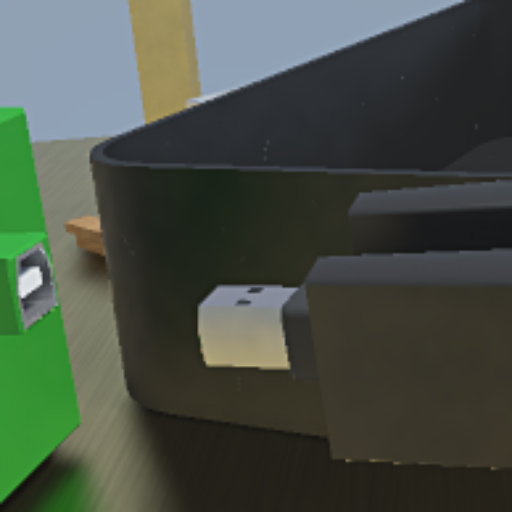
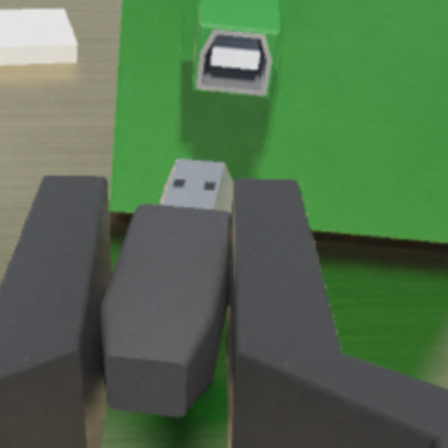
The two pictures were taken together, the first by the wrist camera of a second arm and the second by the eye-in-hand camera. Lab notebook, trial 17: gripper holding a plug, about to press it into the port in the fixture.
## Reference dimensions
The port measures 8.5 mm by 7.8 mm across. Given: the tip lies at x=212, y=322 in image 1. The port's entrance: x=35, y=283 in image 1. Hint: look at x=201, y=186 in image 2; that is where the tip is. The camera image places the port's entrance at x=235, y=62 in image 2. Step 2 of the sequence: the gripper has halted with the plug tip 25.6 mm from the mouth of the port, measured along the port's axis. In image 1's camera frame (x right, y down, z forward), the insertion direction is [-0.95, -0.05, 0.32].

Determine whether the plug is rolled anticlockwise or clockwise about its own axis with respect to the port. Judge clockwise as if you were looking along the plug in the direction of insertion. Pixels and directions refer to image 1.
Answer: Anticlockwise
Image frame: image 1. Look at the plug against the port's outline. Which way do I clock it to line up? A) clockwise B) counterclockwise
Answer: A
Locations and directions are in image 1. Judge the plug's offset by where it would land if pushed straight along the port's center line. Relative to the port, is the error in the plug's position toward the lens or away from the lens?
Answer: Toward the lens
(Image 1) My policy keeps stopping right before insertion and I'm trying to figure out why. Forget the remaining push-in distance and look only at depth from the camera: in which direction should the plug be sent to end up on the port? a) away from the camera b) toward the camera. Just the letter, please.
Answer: a
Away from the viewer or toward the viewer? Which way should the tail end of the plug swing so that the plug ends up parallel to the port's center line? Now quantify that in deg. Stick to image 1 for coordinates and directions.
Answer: Away, 7 degrees
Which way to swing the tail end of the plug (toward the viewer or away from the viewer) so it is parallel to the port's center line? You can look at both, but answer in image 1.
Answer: Away
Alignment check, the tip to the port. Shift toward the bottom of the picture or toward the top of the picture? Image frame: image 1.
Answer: Up
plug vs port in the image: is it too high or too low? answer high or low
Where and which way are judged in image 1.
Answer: low
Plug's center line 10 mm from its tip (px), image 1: x=287, y=325
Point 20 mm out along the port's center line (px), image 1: x=177, y=283
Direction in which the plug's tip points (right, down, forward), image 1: [-0.90, -0.08, 0.44]
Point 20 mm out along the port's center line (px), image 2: x=236, y=139
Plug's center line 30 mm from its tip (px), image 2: x=157, y=345
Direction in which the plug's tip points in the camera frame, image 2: [0.15, -0.58, 0.80]
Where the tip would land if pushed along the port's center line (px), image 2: x=204, y=83
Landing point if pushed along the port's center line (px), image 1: x=26, y=320
